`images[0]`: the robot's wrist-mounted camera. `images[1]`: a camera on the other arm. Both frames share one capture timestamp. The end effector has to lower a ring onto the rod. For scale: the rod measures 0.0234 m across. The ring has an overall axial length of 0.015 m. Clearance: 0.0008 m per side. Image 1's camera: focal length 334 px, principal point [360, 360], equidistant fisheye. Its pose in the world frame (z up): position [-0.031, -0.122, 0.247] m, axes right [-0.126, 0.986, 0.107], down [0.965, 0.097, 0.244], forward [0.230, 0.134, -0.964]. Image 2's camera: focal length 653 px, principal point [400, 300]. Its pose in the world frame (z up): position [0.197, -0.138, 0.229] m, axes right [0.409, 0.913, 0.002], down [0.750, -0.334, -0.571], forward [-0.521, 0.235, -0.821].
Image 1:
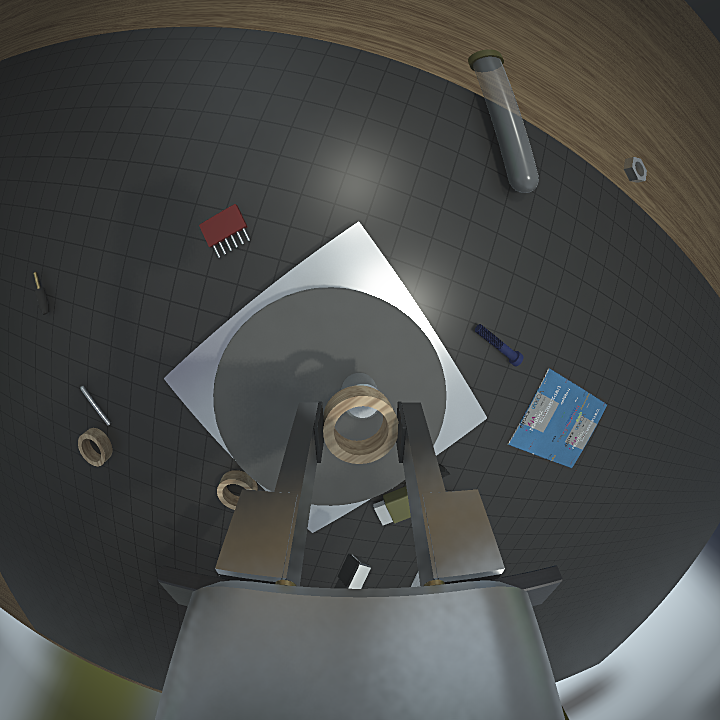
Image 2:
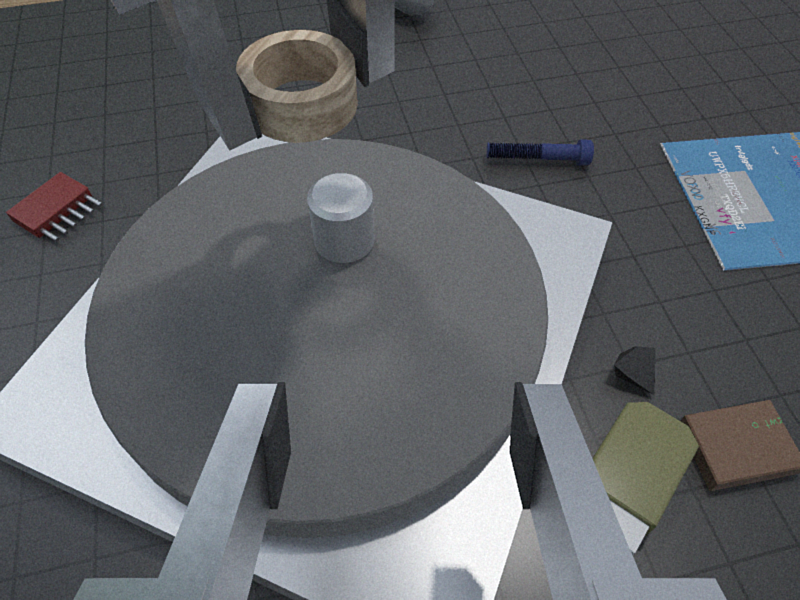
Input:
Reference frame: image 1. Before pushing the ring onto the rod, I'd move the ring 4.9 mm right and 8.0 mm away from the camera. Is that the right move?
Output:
Yes. It's already straight, so go ahead.
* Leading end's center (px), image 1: [358, 418]
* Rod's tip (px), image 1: [363, 403]
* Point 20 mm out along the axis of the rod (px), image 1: [367, 416]
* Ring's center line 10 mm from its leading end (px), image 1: [360, 427]
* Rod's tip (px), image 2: [339, 192]
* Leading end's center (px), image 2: [301, 105]
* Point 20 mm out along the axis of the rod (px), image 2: [335, 149]
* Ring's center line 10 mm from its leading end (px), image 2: [297, 78]
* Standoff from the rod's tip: 36.2 mm
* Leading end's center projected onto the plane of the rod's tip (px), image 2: [314, 188]
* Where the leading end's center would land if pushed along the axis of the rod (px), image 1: [351, 393]
